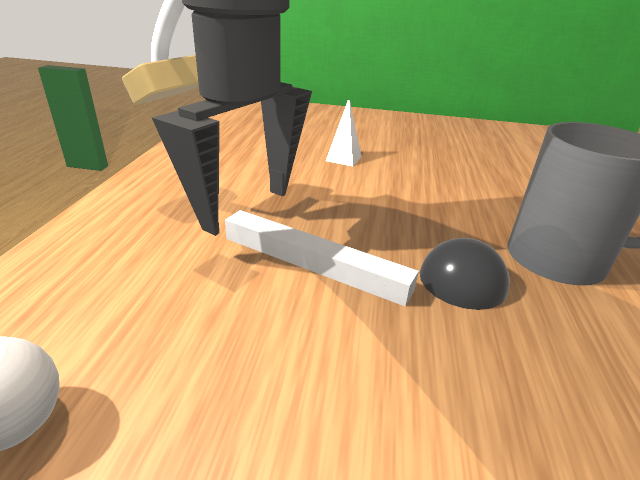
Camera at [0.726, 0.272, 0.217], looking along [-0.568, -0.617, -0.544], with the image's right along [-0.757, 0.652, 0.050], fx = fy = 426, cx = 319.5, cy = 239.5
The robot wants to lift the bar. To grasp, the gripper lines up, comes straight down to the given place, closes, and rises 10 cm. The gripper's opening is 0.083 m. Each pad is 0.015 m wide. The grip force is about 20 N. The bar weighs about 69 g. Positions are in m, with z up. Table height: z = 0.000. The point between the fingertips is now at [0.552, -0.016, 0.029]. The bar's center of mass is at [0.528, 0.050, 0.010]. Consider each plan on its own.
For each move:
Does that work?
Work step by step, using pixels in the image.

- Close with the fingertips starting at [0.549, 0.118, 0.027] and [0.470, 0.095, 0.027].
Open fingertips: [354, 288] and [402, 237]
Their height above the table: 0.027 m
Way in: clear.
Between the pads: nothing. They close 0.007 m short of it.
Answer: No.

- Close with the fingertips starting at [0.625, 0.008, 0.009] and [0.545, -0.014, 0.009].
Open fingertips: [185, 272] and [255, 228]
Their height above the table: 0.009 m
Way in: a finger hits the bar at [262, 220].
Answer: No.
